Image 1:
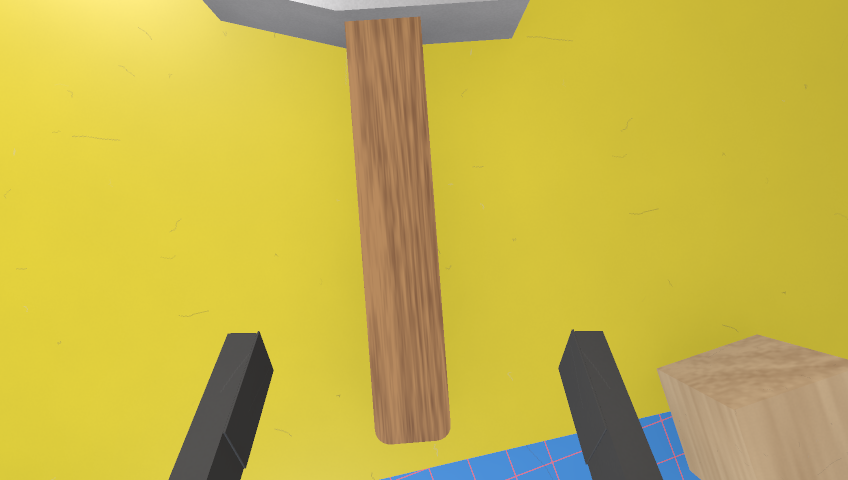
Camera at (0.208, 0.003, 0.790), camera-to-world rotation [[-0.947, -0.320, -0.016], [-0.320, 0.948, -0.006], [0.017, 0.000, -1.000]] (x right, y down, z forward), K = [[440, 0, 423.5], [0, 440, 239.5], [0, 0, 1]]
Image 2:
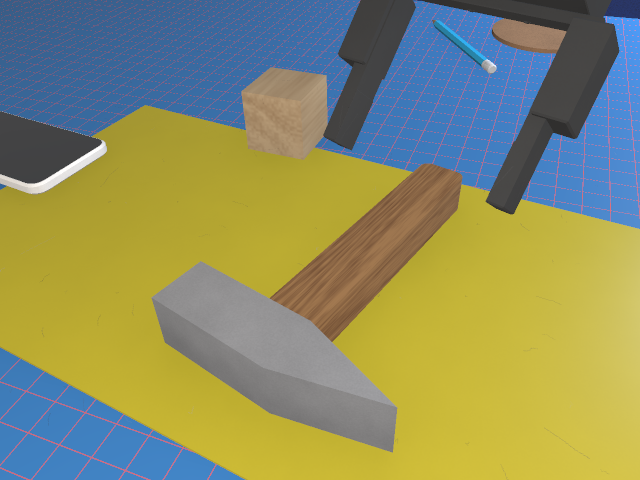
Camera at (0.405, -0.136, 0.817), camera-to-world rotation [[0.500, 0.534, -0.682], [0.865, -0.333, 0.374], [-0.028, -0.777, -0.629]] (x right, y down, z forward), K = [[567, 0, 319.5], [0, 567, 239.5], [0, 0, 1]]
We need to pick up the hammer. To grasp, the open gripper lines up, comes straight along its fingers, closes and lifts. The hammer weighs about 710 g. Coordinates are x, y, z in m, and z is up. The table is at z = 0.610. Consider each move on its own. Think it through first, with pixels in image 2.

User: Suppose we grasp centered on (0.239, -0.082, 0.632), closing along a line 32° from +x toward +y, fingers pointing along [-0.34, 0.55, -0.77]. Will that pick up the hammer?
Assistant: Open fingertips: (165, 290) and (349, 365)
Their height above the table: 0.022 m
Way in: a finger hits the hammer at (328, 386).
Answer: No.

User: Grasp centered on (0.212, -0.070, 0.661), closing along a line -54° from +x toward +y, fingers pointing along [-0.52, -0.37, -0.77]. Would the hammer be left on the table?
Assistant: Open fingertips: (179, 302) and (290, 176)
Their height above the table: 0.051 m
Way in: clear.
Between the pads: nothing. They close 0.018 m short of it.
Answer: Yes.
